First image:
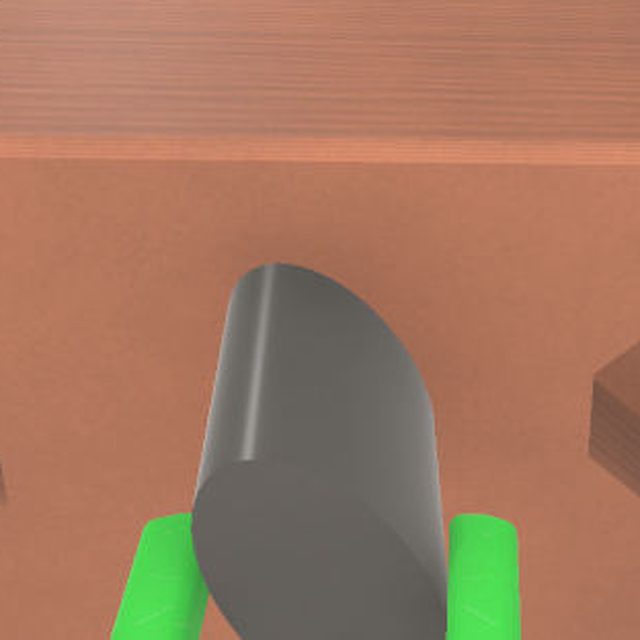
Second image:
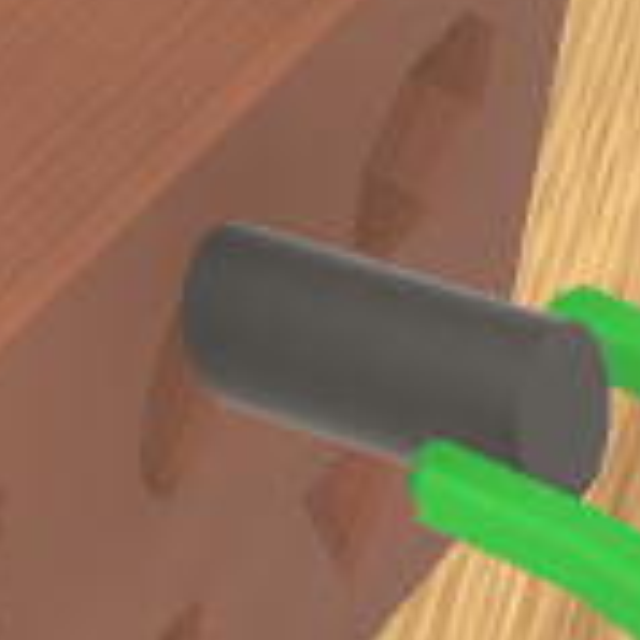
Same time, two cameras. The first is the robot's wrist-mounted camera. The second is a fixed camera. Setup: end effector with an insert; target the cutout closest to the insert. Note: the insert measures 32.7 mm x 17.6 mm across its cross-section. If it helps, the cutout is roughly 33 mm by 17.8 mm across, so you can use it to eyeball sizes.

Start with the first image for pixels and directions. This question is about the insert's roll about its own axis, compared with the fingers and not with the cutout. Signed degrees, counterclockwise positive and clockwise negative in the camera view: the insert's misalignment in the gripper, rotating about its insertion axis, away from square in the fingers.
32°

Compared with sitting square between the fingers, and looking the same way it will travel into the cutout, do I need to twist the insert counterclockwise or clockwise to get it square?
clockwise

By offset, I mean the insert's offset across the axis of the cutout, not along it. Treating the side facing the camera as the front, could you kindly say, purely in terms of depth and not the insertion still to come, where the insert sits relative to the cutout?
In front of it

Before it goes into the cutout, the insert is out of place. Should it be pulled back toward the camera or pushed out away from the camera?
Pushed out

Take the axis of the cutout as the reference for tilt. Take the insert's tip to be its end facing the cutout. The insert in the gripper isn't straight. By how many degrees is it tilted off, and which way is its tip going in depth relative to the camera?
10°, tip away from the camera

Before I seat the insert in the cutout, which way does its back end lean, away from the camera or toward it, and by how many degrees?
Toward the camera, by 10 degrees.

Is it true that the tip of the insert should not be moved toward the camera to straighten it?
No

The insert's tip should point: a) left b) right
b

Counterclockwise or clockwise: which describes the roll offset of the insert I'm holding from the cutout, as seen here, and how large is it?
Counterclockwise, 32°.

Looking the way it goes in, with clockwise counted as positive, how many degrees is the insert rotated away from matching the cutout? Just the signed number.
-32

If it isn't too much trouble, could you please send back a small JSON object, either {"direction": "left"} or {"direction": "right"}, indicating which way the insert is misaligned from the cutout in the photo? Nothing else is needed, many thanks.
{"direction": "right"}
